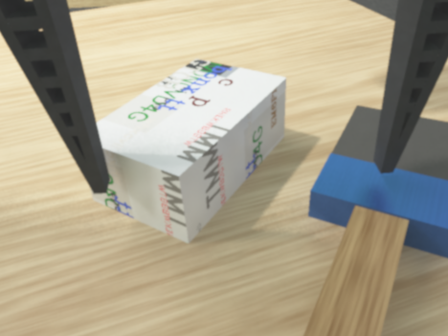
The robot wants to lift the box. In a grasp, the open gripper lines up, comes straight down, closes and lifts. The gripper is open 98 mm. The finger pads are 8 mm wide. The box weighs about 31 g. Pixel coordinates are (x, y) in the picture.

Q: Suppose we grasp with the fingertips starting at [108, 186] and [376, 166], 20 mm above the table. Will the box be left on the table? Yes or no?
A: Yes
